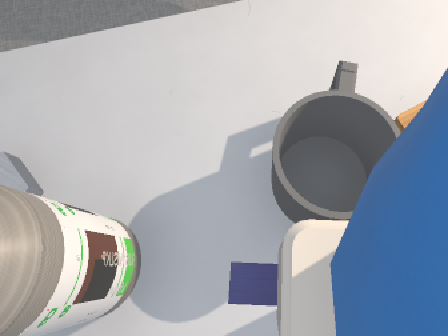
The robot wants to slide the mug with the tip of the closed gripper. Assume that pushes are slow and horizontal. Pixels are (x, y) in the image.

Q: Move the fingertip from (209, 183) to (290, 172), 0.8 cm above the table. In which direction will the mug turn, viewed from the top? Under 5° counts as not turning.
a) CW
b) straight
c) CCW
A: b
